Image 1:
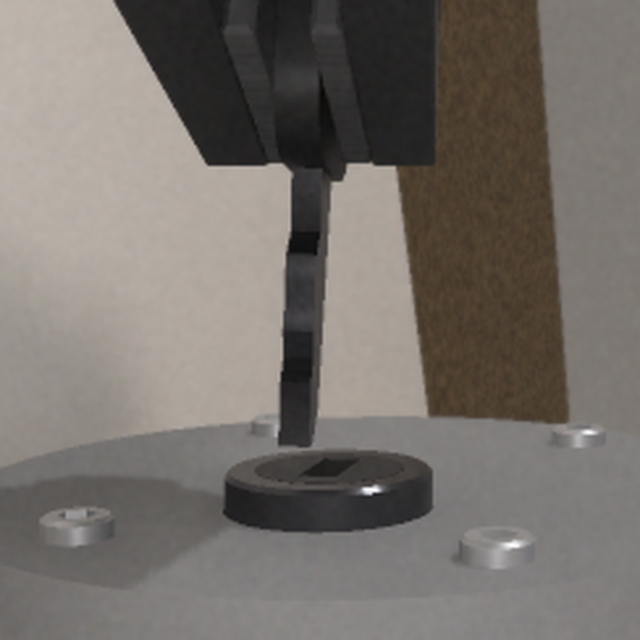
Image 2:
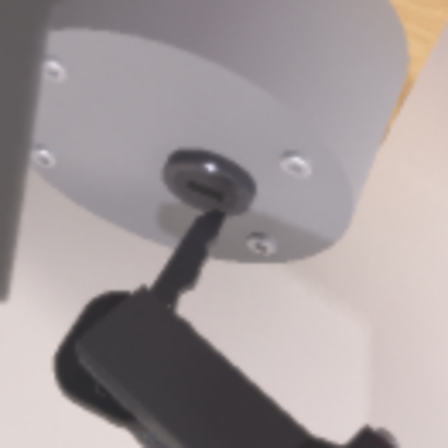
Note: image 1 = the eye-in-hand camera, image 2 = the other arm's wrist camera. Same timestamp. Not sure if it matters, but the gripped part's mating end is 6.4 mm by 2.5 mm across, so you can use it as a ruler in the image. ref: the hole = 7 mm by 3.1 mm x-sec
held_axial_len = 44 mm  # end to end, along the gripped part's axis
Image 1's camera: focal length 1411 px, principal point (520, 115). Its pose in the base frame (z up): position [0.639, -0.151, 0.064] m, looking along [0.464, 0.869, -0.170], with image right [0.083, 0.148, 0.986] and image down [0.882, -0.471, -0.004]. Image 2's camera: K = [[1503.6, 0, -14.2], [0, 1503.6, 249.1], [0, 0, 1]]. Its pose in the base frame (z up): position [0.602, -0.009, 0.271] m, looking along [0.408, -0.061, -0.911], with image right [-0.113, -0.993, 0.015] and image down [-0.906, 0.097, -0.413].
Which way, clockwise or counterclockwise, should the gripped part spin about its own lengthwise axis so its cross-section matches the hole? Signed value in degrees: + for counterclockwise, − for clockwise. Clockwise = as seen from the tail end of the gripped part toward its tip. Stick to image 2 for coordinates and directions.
-10
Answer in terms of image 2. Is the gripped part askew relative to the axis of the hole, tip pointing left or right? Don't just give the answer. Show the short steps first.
Tip at (220, 214)
30 mm back along its center line: (136, 344)
If it were straight, that would be at (160, 356)
The difference has a component of 26.4 px left
At about 5.82 px/mm, that's 26.4 / 5.82 = 4.5 mm
Its tail end leans asin(4.5 / 30) = 9° that way, so its tip points right
Answer: Right
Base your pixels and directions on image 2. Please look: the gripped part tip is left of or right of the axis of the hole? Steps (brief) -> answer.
Tip at (220, 214), hole at (205, 190)
Gap along the axis ≈ 2.5 mm
Pushed straight in, it lands at (225, 203)
Its miss has a component of 23.5 px right
Scale that way ≈ 5.57 px/mm
Offset = 23.5 / 5.57 = 4.2 mm
Answer: Right
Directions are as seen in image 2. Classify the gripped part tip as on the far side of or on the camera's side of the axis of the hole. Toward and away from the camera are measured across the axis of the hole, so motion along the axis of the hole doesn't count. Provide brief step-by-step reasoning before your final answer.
Image 2: tip at (220, 214), hole at (205, 190)
Image 1: tip at (295, 446), hole at (329, 468)
Let g be the gap along the axis, d the offset away from image 2's camera, and s the offset to the right in image 2
s ≈ 4.2 mm
In image 2 it looks 2.9 mm out along the axis: 0.88 g + 0.47 d = 2.9
In image 1 it looks -2.8 mm across the axis (right is positive): -0.94 d - 0.33 s = -2.8
Solving: g = 2.5 mm, d = 1.5 mm
Answer: Far side
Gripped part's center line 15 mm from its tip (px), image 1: (306, 259)
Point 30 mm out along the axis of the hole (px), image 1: (333, 106)
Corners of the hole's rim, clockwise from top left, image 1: (298, 476), (324, 459), (359, 460), (335, 477)
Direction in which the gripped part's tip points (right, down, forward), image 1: [-0.03, 0.98, -0.19]
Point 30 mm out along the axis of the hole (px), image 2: (144, 331)
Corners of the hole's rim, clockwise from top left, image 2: (188, 179), (225, 194), (222, 201), (186, 187)
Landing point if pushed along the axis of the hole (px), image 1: (294, 477)
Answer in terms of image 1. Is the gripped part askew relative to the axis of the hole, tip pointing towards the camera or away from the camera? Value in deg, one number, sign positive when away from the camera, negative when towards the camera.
-8
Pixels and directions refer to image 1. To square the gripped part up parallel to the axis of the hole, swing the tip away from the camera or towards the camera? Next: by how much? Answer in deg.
8 degrees away
